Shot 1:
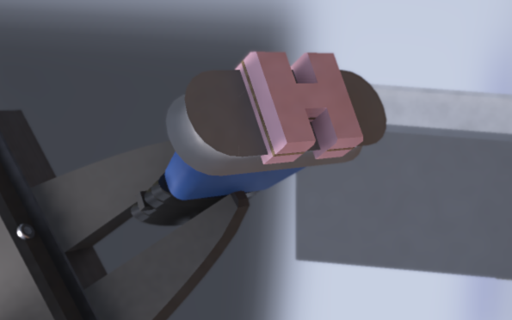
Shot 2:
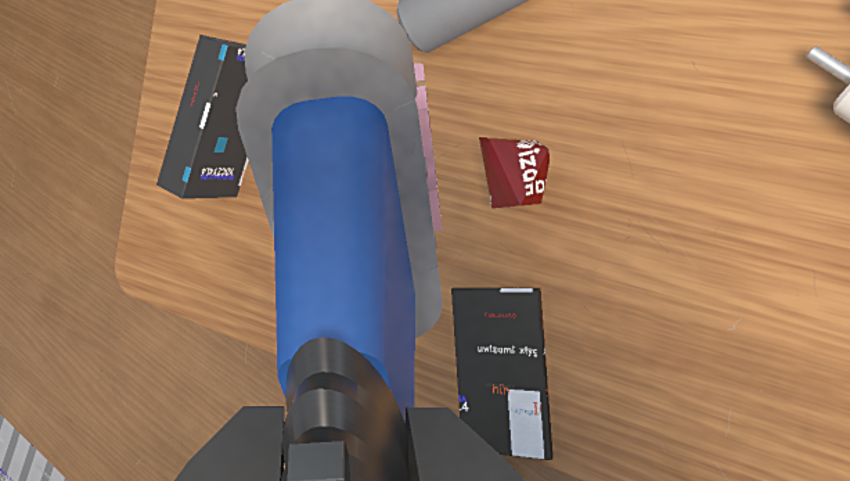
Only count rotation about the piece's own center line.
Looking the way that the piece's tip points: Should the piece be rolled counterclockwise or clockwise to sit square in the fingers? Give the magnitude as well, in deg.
clockwise, 11°
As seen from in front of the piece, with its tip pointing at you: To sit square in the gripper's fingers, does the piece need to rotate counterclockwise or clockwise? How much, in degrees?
counterclockwise, 11°
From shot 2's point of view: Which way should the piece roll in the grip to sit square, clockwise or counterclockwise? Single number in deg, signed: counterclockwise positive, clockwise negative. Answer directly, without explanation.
-11
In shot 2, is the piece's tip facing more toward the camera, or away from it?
away
